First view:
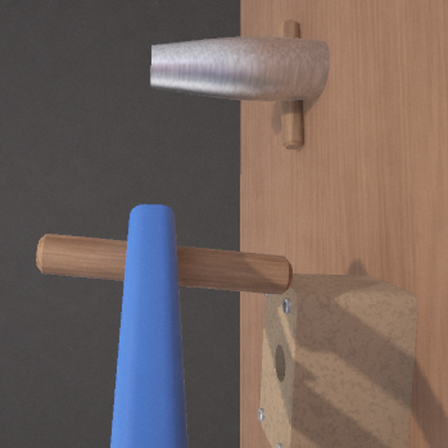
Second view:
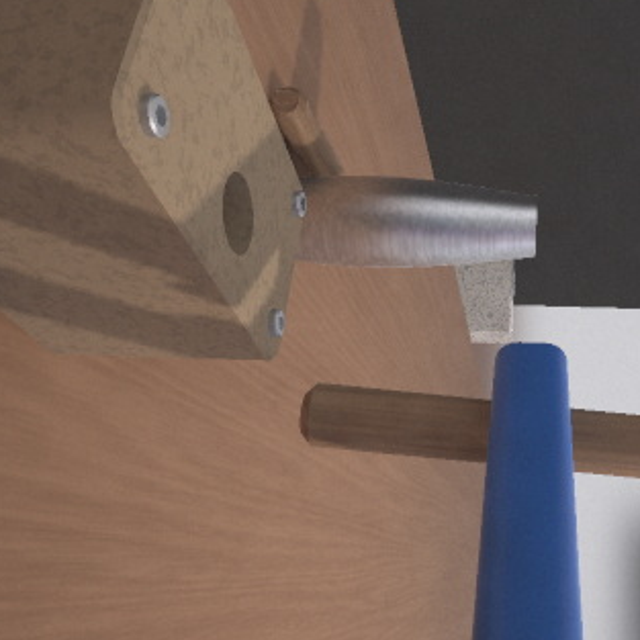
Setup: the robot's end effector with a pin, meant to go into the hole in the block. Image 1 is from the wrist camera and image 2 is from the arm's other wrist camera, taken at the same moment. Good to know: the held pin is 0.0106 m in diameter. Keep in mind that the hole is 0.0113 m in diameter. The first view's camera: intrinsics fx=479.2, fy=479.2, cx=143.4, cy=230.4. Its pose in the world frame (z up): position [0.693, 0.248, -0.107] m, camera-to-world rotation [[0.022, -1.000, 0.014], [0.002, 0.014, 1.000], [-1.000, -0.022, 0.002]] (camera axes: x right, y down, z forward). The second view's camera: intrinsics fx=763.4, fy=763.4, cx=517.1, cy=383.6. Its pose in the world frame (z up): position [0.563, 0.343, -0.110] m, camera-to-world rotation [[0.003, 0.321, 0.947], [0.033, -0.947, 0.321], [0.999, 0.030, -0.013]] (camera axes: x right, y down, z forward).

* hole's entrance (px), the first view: [280, 363]
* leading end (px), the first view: [287, 275]
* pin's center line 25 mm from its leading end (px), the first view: [196, 267]
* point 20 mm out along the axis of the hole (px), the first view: [215, 361]
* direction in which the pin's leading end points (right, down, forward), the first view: [0.99, 0.09, 0.05]
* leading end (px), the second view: [305, 413]
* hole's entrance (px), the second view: [238, 214]
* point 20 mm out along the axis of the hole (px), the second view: [383, 218]
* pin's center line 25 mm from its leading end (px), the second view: [456, 428]
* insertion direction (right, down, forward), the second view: [-1.00, -0.03, 0.01]
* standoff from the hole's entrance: 4 mm
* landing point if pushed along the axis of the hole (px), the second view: [280, 412]
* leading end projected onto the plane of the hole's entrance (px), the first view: [303, 276]

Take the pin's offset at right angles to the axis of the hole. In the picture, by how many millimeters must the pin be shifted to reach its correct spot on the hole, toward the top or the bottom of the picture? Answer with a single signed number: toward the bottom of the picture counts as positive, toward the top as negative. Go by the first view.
+25 mm

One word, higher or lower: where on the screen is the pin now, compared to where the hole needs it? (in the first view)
higher

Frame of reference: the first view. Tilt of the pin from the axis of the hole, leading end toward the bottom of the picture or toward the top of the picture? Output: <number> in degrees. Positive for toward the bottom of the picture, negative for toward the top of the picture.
4

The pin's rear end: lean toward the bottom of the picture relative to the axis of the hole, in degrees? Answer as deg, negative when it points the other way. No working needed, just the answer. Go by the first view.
-4

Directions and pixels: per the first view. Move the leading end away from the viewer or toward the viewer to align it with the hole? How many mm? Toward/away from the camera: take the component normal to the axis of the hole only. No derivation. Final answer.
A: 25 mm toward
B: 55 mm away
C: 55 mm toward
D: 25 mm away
D

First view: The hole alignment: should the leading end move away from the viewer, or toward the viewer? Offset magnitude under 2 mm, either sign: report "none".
away

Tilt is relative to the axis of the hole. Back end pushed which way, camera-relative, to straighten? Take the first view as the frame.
Away from the camera.

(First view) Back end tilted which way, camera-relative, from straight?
Toward the camera.

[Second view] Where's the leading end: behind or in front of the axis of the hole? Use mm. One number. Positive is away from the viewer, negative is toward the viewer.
19

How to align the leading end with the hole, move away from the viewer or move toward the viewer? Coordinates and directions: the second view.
toward

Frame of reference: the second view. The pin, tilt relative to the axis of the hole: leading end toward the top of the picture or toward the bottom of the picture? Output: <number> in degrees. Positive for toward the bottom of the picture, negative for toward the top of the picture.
-4

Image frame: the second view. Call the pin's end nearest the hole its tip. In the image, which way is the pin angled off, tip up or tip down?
Tip up
